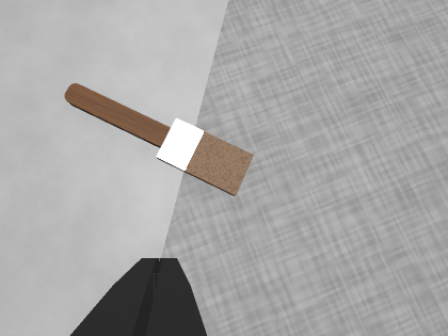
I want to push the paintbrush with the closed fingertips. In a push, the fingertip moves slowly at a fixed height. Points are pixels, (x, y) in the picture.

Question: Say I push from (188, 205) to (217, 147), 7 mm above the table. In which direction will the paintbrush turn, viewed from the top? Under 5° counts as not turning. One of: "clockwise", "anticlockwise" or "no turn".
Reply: anticlockwise
